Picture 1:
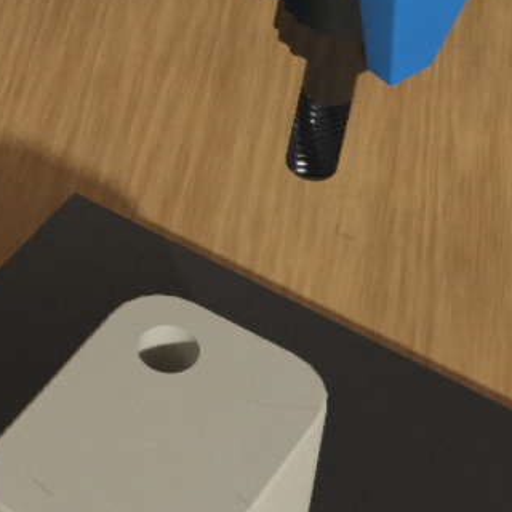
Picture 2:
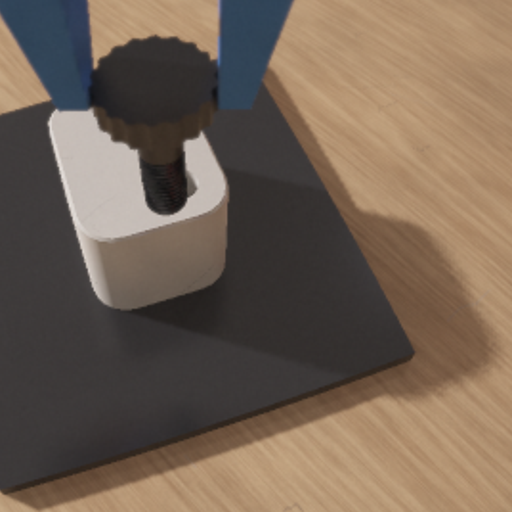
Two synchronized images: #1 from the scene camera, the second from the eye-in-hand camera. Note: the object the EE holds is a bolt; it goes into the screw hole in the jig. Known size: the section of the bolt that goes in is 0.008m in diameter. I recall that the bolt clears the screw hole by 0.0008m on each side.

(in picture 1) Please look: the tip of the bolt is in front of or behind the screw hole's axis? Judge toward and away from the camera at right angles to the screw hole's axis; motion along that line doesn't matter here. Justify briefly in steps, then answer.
Picture 1: tip at [310, 164], screw hole at [168, 349]
Picture 2: tip at [166, 198], screw hole at [178, 184]
Let g be the gap along the axis, d the offset away from picture 1's camera, and s the offset to the right in picture 1
s ≈ 17.7 mm
In picture 1 it looks 29.2 mm out along the axis: 0.66 g + 0.75 d - 0.03 s = 29.2
In picture 2 it looks -2.5 mm out along the axis: 0.64 g - 0.58 d - 0.5 s = -2.5
Solving: g = 25.5 mm, d = 17.2 mm
Answer: Behind
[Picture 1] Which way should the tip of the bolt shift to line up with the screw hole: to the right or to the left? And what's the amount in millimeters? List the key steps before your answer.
Tip at [310, 164], screw hole at [168, 349]
Gap along the axis ≈ 25.6 mm
Pushed straight in, it lands at [292, 283]
Its miss has a component of 115.2 px to the right
Scale that way ≈ 6.5 px/mm
Offset = 115.2 / 6.5 = 17.7 mm
Answer: Left, 17.7 mm
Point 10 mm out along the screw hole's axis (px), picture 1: [172, 304]
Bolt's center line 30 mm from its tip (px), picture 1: [346, 5]
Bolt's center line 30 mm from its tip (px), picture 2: [153, 82]
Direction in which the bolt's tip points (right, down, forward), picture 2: [0.02, 0.46, 0.89]
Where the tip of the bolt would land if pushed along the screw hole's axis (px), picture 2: [172, 273]
